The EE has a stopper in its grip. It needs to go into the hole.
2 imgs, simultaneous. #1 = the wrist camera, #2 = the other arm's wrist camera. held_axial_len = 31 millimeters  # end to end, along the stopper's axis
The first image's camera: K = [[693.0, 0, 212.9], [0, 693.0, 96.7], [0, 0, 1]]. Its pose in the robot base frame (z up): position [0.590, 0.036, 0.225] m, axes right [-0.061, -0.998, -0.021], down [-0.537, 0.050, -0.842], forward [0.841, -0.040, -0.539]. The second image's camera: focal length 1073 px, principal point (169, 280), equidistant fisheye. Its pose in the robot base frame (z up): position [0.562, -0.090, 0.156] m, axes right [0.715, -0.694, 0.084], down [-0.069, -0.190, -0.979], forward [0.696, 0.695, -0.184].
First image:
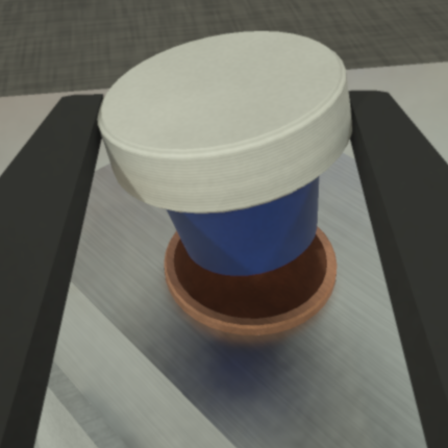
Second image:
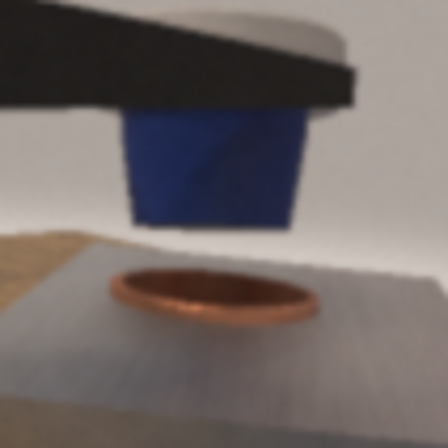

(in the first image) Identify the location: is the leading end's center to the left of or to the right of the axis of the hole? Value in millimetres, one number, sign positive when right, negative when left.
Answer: 0.0
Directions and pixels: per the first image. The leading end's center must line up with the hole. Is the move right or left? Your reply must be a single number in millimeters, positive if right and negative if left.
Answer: 0.0
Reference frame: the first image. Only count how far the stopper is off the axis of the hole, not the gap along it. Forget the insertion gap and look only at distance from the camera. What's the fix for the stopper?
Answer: Move it away from the camera.
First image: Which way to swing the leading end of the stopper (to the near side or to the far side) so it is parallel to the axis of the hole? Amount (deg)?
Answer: 4.1° to the far side
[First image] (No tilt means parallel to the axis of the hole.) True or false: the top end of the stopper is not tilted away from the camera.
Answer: False
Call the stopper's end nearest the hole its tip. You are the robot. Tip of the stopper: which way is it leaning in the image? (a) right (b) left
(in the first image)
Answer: a
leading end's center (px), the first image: (250, 227)
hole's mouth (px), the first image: (250, 256)
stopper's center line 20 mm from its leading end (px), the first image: (230, 139)
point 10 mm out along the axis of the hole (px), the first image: (250, 219)
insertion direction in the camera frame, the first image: [0.02, 0.84, 0.54]
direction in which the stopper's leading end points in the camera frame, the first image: [0.20, 0.87, 0.46]
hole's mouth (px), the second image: (215, 287)
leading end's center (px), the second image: (211, 228)
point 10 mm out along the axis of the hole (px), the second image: (221, 226)
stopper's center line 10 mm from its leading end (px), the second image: (212, 166)
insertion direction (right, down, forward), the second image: [-0.08, 0.98, 0.18]
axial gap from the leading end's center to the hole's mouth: 9.7 mm
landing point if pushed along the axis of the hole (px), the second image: (205, 287)
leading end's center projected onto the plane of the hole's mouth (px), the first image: (249, 264)
